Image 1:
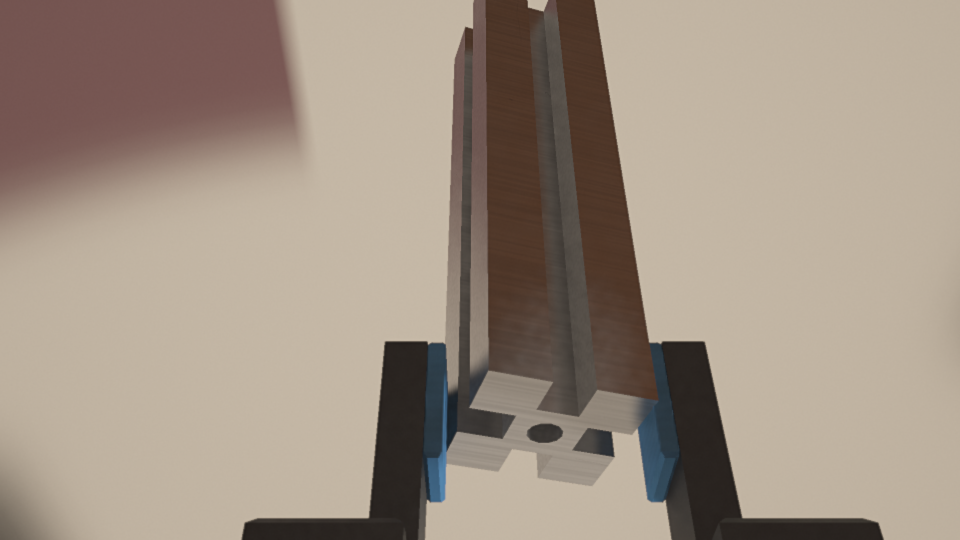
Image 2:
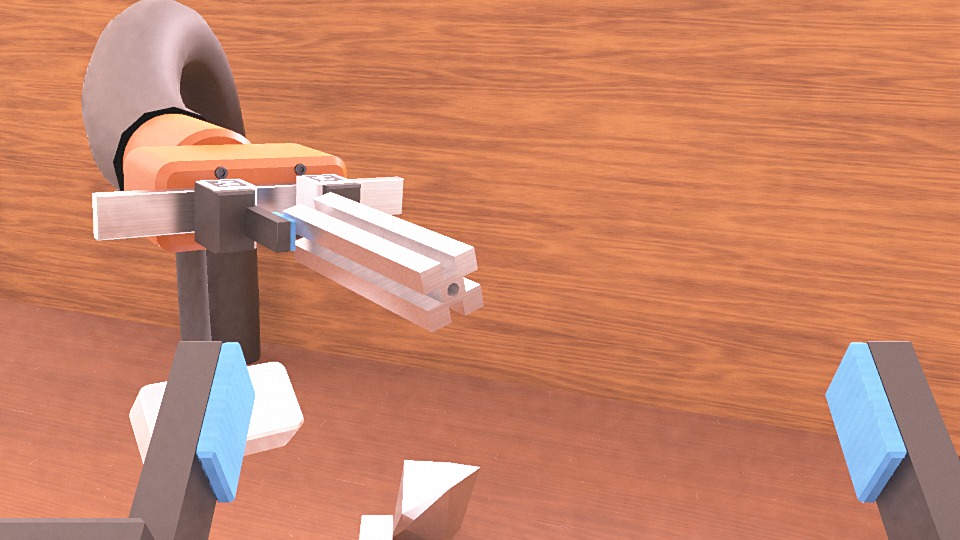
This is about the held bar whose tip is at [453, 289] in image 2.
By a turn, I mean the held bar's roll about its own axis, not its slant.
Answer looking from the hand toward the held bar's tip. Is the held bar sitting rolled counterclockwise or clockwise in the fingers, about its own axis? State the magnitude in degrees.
Clockwise, 17°
